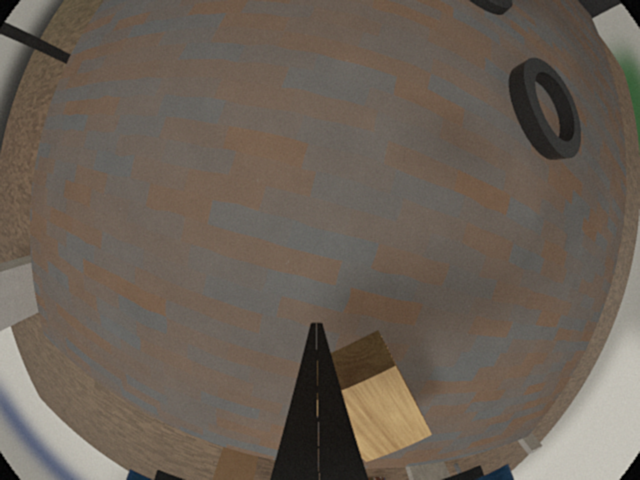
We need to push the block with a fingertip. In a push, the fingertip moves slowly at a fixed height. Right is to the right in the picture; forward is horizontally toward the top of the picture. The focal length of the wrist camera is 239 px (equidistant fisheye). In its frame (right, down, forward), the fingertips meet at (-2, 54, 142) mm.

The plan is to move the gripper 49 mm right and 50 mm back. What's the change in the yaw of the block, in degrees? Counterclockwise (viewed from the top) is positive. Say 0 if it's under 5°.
-17

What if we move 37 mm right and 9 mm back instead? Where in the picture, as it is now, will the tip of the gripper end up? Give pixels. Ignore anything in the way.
(374, 336)
